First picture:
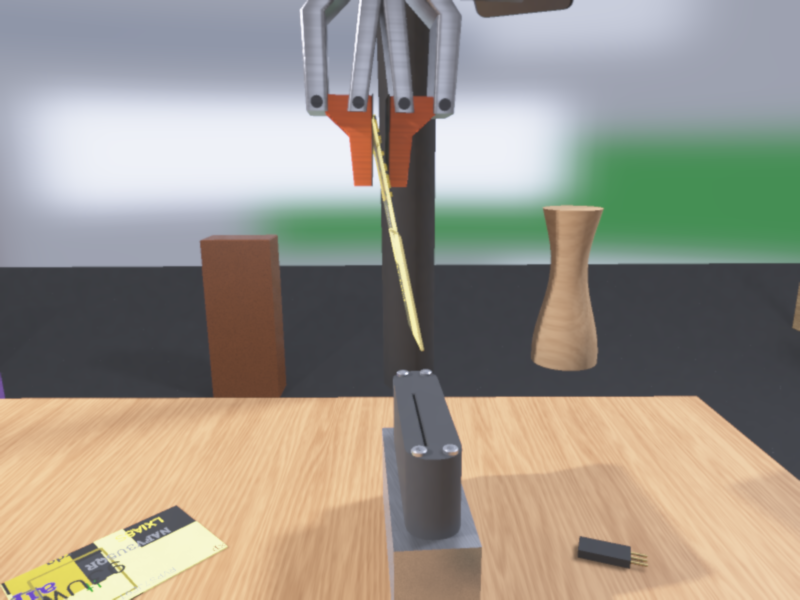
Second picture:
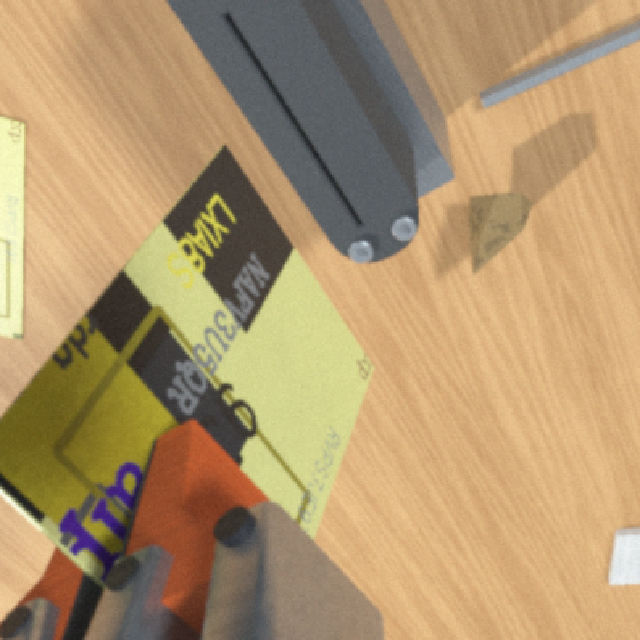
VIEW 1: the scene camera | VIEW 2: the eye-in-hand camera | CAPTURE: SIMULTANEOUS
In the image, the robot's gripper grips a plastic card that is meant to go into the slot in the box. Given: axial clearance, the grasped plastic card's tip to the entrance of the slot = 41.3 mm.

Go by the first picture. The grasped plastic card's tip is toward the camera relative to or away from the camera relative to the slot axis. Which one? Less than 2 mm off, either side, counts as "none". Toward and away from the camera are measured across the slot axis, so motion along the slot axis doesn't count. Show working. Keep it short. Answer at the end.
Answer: The first picture: leading end at (415, 336), slot at (419, 416)
The second picture: leading end at (304, 265), slot at (298, 129)
Let g be the gap along the axis, d the offset away from the first picture's camera, and s the offset to the right in the first picture
s ≈ -1.6 mm
In the first picture it looks 32.8 mm out along the axis: 0.91 g + 0.42 d = 32.8
In the second picture it looks 24.4 mm out along the axis: 0.37 g - 0.74 d - 0.56 s = 24.4
Solving: g = 41.2 mm, d = -11.2 mm
=> Toward
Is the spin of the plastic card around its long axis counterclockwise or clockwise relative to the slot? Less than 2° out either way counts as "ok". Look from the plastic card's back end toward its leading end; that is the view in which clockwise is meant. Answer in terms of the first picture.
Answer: ok
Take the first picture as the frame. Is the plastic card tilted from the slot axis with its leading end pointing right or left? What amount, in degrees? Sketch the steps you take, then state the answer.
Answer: Leading end at (415, 336)
50 mm back along its center line: (391, 216)
If it were straight, that would be at (415, 214)
The difference has a component of 24.5 px left
At about 2.51 px/mm, that's 24.5 / 2.51 = 9.8 mm
Its back end leans asin(9.8 / 50) = 11° that way, so its leading end points right
=> 11° right
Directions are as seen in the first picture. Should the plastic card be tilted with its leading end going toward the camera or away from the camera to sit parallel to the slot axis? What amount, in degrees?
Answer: 5° away
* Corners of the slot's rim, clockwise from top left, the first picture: (412, 394), (414, 394), (427, 444), (424, 444)
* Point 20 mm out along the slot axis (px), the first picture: (419, 375)
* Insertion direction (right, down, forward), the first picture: [0.01, 0.97, 0.24]
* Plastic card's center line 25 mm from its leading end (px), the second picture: (267, 336)
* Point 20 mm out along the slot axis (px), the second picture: (293, 167)
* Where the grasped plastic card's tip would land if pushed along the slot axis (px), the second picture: (314, 174)
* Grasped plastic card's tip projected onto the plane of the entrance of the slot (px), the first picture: (415, 427)
